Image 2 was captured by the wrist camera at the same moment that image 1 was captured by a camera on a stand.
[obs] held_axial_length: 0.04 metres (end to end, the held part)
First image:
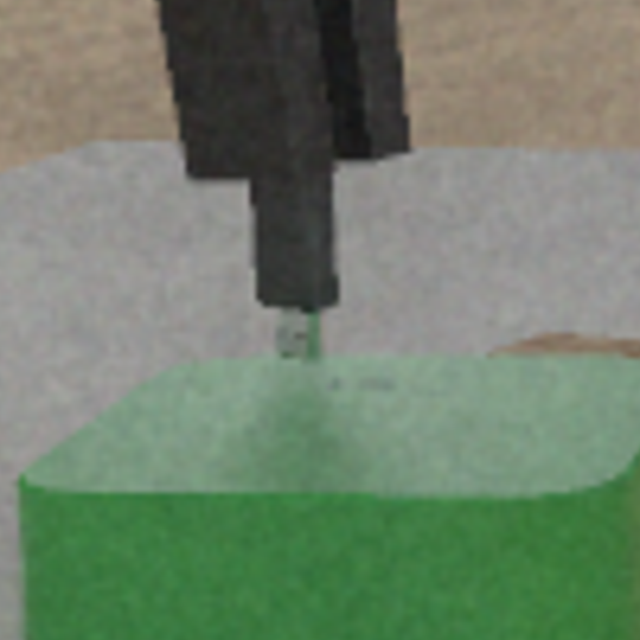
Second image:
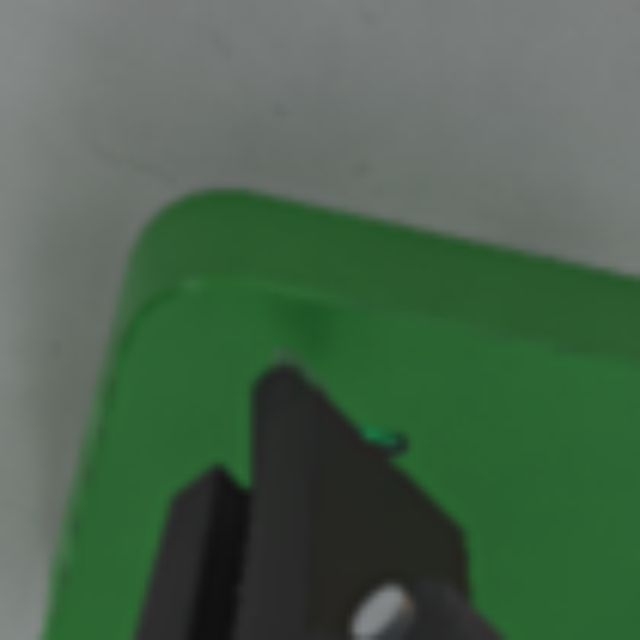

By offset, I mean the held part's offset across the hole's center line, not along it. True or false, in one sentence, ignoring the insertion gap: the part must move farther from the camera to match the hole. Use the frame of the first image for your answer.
False, it must not move farther from the camera.
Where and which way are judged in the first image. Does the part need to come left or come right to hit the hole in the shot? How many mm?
Right, 7.9 mm
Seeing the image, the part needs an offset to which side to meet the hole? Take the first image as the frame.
The right
